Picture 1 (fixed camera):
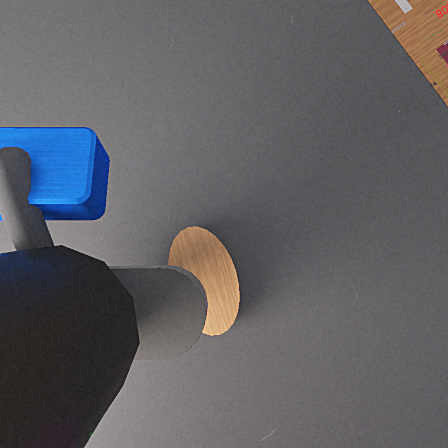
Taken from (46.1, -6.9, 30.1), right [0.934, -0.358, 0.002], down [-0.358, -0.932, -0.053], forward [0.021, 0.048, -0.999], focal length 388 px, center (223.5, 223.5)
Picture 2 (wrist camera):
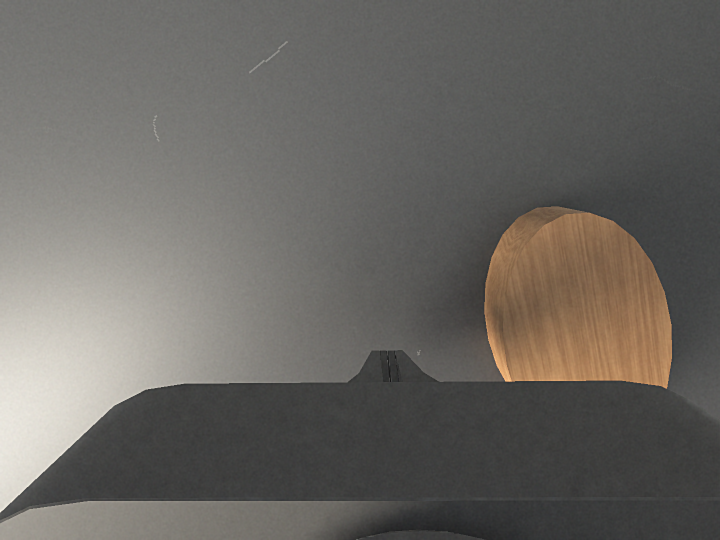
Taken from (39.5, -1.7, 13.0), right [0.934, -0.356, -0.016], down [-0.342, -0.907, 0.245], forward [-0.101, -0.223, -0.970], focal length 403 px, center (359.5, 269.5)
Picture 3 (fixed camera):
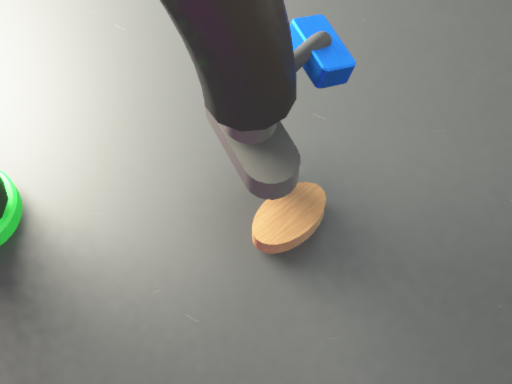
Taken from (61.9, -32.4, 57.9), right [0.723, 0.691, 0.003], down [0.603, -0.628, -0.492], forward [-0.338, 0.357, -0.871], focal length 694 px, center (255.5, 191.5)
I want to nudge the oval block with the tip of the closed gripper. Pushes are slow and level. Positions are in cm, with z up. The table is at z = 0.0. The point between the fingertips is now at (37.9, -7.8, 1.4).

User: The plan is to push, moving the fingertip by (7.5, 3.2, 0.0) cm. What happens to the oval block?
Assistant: It slides, and turns clockwise by about 30° (seen from above).
